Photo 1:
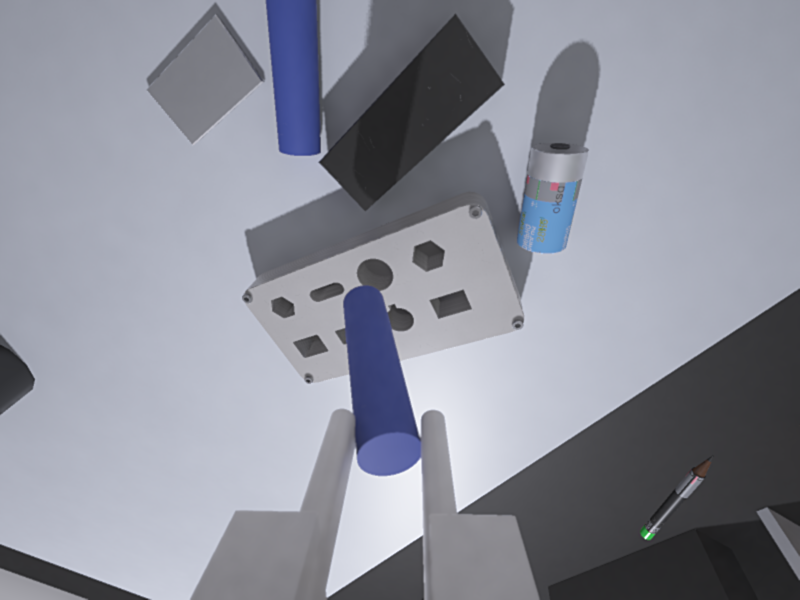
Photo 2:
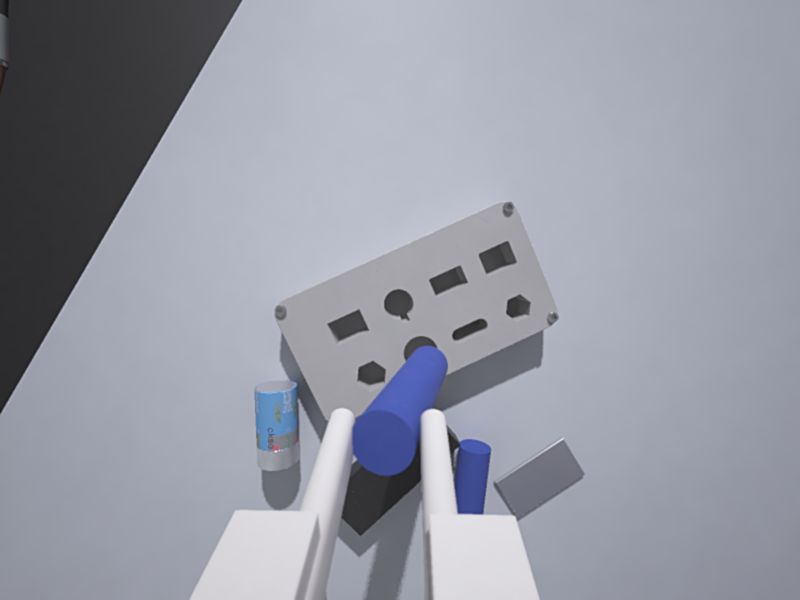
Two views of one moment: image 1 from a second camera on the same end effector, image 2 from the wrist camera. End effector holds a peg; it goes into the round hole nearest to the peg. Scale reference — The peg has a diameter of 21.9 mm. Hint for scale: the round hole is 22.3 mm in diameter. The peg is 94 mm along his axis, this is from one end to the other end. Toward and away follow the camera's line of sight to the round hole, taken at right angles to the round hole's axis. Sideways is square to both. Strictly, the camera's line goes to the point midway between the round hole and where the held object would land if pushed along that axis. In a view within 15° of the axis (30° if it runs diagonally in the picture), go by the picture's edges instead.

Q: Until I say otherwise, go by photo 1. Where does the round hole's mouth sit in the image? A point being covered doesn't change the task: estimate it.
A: (374, 275)

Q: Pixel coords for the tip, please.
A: (363, 303)

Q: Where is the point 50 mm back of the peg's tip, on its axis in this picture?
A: (374, 366)

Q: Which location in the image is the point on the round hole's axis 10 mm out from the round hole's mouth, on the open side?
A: (371, 283)

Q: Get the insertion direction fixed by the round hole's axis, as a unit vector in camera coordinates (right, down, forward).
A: [0.14, -0.54, 0.83]

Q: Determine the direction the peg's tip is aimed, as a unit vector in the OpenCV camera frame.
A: [-0.17, -0.52, 0.84]

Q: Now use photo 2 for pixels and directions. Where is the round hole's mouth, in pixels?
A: (421, 353)

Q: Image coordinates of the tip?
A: (428, 365)

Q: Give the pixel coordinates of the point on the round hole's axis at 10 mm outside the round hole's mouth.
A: (423, 356)

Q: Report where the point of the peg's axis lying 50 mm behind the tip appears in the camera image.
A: (409, 396)

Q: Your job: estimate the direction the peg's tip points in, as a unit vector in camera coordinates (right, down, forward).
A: [0.23, -0.10, 0.97]

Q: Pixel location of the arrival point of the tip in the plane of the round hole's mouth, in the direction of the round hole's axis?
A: (421, 353)

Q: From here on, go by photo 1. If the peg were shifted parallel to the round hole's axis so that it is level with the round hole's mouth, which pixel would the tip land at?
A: (374, 275)

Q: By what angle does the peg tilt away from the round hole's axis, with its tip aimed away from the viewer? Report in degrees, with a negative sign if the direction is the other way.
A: 8

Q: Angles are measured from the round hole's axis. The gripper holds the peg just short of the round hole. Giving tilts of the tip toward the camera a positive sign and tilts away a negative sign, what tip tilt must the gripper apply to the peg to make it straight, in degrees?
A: +8°

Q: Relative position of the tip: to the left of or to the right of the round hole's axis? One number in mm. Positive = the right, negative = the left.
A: -0.1

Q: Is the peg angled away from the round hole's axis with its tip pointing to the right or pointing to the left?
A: Left

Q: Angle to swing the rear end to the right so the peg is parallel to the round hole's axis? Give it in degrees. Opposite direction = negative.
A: -16

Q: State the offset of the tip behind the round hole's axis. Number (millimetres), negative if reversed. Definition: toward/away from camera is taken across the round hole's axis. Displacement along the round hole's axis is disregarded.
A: 0.2
